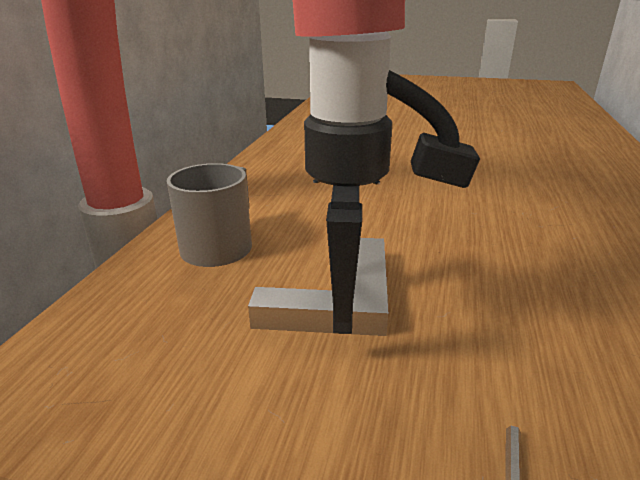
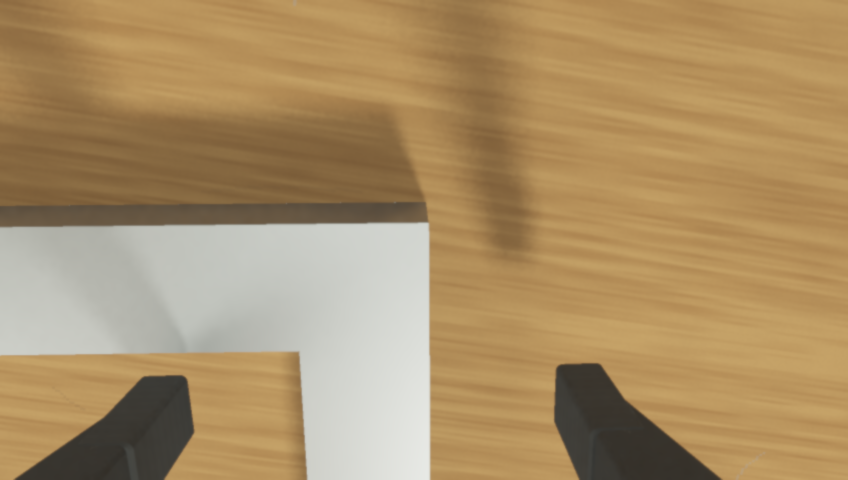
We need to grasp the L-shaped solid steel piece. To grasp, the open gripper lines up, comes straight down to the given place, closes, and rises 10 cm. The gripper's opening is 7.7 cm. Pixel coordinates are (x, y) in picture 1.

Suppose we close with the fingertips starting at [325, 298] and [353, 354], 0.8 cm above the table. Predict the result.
It swings in the fingers, since they grip too far from its center of mass.
